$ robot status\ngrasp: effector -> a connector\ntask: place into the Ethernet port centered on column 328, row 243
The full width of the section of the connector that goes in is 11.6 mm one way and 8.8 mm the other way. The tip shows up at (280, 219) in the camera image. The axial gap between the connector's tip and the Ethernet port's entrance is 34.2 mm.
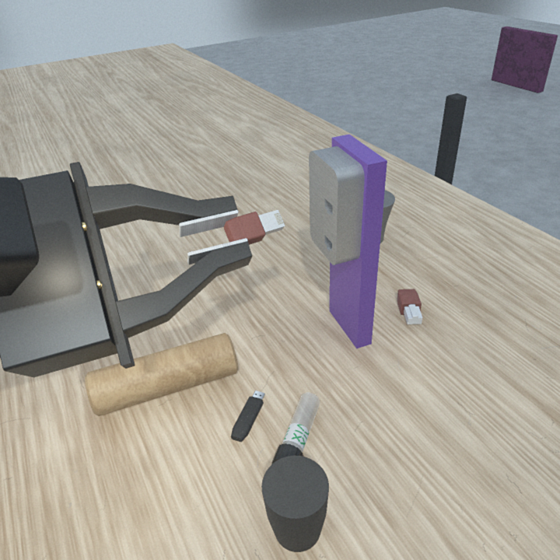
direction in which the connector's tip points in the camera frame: [0.89, -0.31, 0.34]
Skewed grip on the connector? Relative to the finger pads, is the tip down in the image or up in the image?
up
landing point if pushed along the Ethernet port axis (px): (328, 208)
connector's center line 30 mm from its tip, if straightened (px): (235, 230)
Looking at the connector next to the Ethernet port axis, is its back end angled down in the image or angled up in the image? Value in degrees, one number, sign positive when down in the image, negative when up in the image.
4
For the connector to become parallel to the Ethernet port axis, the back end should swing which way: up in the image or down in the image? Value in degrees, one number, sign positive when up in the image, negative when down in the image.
4
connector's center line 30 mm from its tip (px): (237, 232)
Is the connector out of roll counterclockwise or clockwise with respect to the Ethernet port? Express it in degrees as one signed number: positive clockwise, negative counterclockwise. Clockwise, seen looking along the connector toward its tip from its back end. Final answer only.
41
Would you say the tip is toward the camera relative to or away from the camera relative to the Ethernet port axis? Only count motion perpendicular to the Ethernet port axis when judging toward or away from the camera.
toward
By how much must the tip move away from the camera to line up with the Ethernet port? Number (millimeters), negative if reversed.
14.9
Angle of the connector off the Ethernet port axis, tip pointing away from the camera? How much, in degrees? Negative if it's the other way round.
5
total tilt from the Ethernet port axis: 6 degrees
